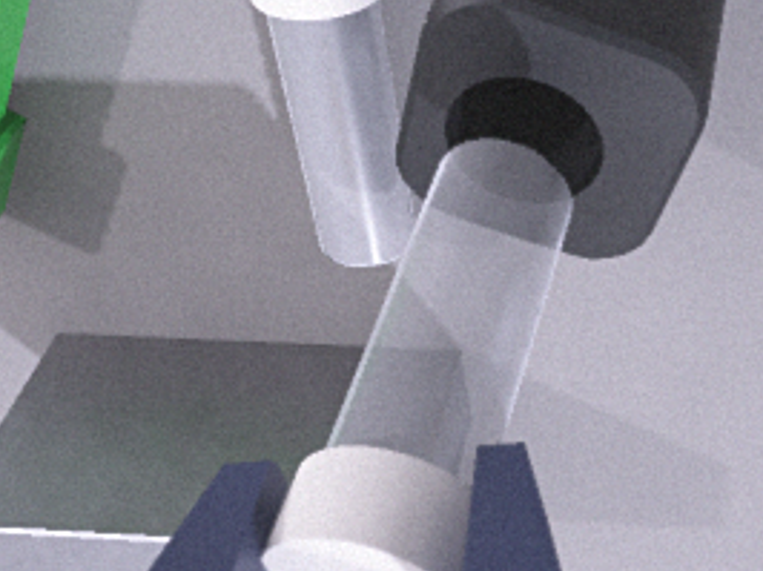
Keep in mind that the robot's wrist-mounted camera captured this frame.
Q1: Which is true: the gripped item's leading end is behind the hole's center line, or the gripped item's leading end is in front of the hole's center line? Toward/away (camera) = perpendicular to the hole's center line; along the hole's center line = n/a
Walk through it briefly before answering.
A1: Tip at [506, 188], hole at [524, 143]
Gap along the axis ≈ 9.6 mm
Pushed straight in, it lands at [522, 132]
Its miss has a component of 10.4 px toward the viewer
Scale that way ≈ 6.33 px/mm
Offset = 10.4 / 6.33 = 1.6 mm
So: In front
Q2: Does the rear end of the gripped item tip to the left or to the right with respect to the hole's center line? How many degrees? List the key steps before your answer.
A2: Tip at [506, 188]
30 mm back along its center line: [434, 394]
If it were straight, that would be at [447, 396]
The difference has a component of 13.6 px to the left
At about 10.13 px/mm, that's 13.6 / 10.13 = 1.3 mm
Its rear end leans asin(1.3 / 30) = 2° that way, so its tip points to the right
So: Left, 2°
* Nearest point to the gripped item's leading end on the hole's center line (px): [508, 199]
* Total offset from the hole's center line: 1.7 mm
